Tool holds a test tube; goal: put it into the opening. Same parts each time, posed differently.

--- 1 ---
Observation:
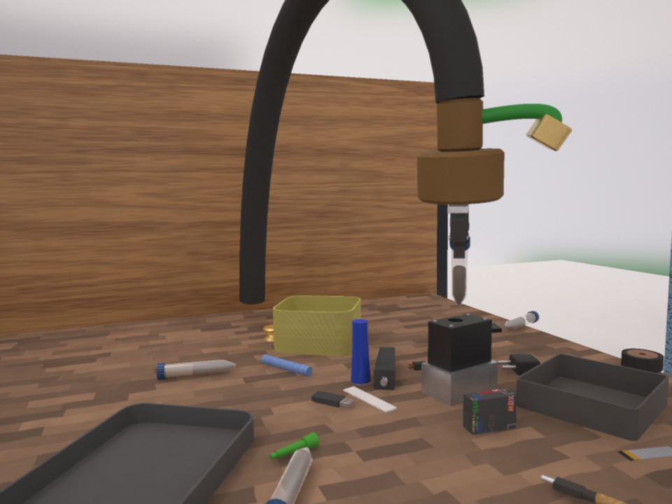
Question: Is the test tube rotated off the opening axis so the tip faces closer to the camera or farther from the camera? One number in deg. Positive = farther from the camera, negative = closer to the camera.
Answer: +35
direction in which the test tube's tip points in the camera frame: [0.15, 0.75, 0.64]

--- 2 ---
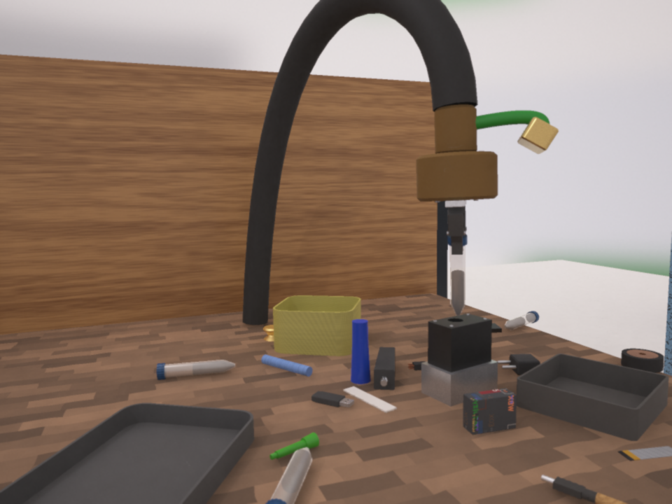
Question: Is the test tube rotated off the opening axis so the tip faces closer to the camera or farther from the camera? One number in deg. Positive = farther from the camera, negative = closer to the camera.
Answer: +15
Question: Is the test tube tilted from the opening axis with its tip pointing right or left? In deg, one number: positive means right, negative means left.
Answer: +1
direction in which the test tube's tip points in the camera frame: [0.10, 0.93, 0.36]

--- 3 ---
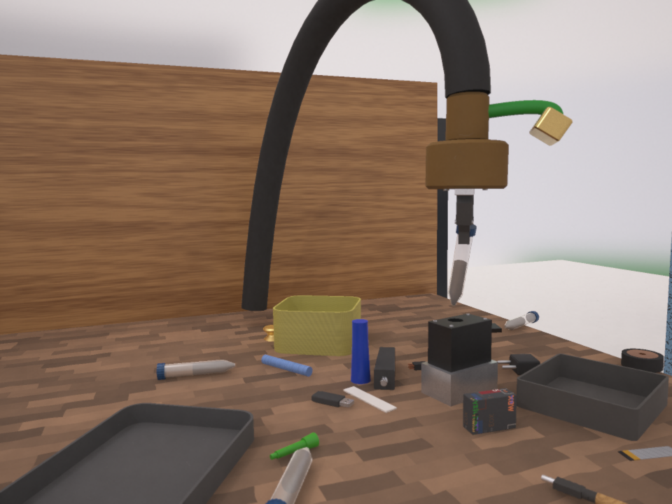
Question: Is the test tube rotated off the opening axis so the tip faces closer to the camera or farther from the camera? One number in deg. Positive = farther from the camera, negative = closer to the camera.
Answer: +16
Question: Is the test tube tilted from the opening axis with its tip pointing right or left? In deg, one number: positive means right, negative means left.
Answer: -8
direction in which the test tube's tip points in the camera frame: [-0.05, 0.91, 0.40]

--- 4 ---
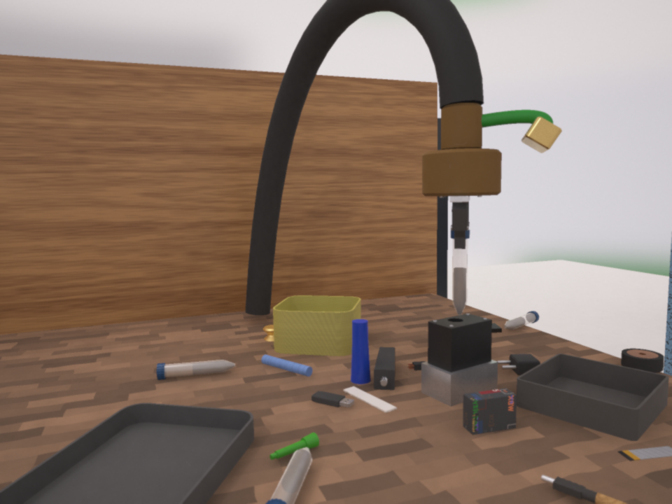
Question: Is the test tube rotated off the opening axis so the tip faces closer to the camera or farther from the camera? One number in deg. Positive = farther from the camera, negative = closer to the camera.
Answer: +2
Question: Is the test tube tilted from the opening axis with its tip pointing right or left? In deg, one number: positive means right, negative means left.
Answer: 0
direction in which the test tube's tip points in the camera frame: [0.03, 0.99, 0.15]

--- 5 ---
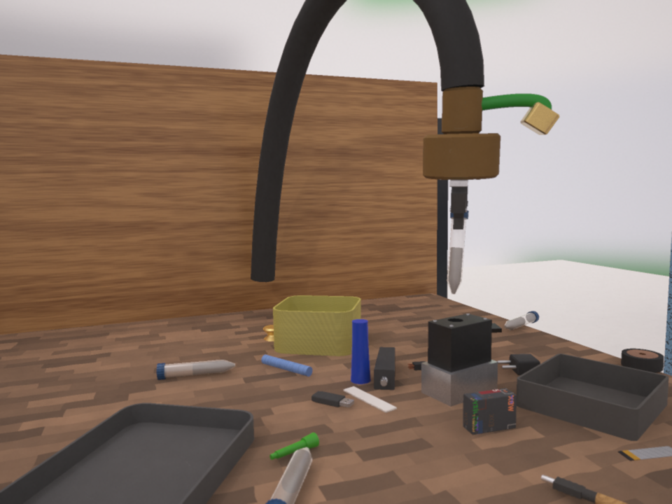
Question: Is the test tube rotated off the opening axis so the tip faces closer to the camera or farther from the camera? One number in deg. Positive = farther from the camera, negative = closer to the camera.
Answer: -12
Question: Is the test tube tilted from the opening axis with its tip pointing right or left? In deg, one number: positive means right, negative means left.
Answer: -4
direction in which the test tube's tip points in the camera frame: [-0.09, 0.99, -0.07]

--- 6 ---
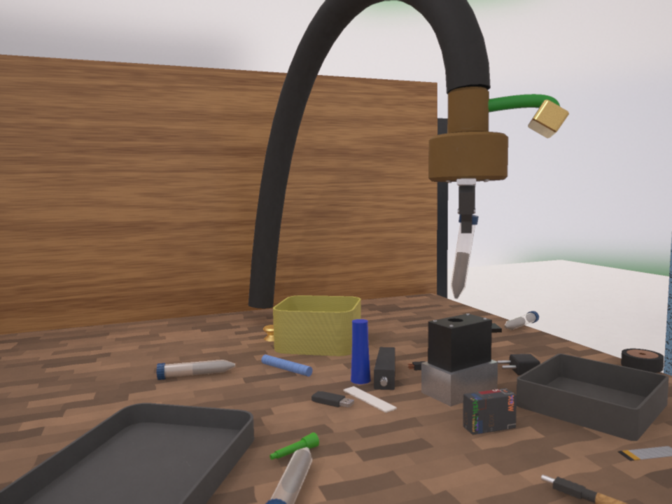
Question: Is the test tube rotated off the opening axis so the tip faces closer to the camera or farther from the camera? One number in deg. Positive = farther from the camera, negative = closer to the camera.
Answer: +4
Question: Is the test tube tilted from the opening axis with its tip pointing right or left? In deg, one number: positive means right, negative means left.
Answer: -8
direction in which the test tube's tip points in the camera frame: [-0.10, 0.97, 0.22]

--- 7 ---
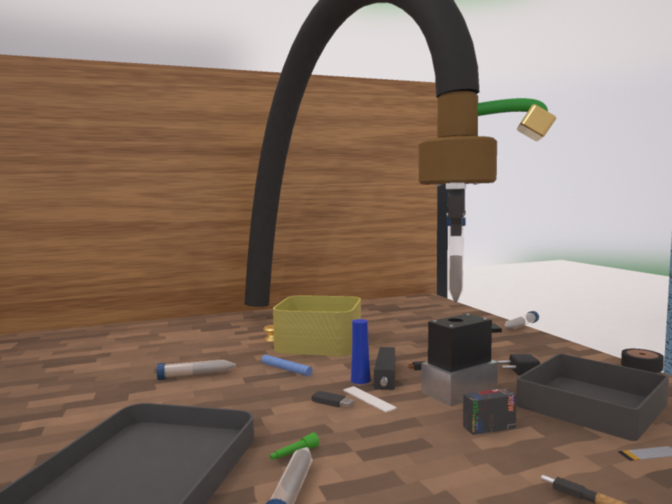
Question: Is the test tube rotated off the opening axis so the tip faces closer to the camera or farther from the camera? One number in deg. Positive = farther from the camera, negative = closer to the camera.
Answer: 0
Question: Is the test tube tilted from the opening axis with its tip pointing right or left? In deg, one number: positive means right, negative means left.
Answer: 0
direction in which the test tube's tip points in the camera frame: [0.02, 0.99, 0.12]

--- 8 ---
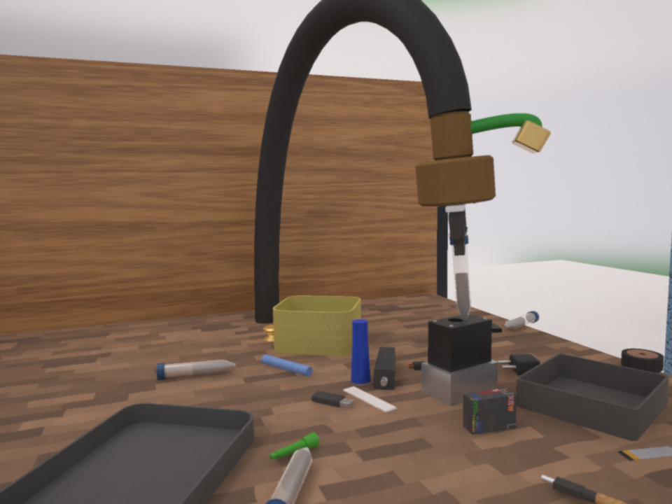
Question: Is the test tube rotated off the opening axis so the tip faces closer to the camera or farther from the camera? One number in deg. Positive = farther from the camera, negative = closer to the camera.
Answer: +2
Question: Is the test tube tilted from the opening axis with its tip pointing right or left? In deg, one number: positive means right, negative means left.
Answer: +5
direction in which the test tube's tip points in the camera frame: [0.11, 0.98, 0.14]
